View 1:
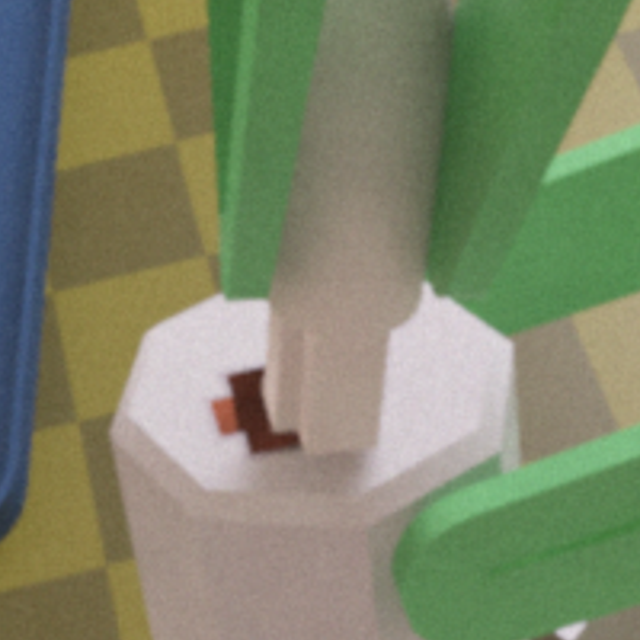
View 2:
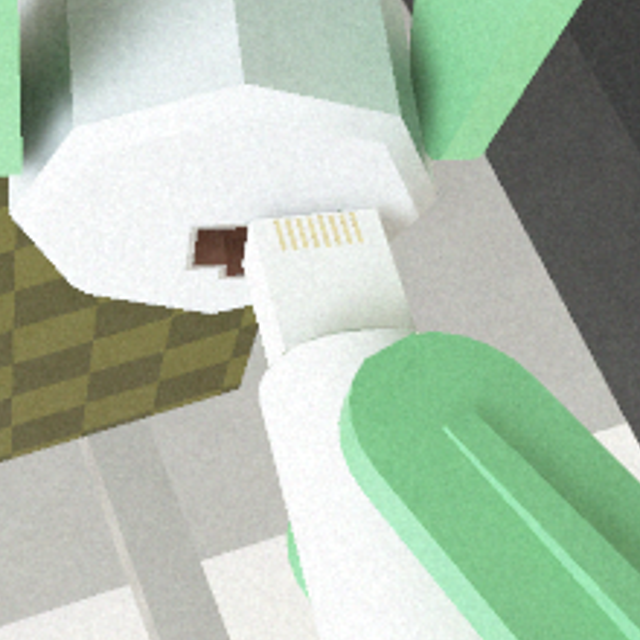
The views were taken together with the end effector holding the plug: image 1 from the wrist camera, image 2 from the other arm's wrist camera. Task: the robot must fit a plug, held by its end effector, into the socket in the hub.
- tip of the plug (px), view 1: (327, 409)
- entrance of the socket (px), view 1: (274, 405)
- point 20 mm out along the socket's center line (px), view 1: (249, 232)
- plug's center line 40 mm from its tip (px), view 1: (358, 41)
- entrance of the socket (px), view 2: (259, 245)
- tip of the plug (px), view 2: (308, 234)
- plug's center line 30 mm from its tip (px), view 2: (394, 528)
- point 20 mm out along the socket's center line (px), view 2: (284, 444)
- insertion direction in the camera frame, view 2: [-0.04, -0.83, 0.56]
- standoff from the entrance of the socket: 1.5 mm
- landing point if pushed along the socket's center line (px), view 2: (306, 220)
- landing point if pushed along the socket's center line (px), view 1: (329, 421)
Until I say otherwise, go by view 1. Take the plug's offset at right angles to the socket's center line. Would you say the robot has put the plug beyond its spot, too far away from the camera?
No
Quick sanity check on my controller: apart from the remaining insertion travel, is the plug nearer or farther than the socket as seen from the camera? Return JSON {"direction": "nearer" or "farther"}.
{"direction": "nearer"}
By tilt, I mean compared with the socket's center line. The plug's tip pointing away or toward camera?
away
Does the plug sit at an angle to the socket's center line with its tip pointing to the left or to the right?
left
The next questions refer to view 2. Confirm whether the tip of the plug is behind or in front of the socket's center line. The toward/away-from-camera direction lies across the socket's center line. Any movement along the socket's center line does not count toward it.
in front
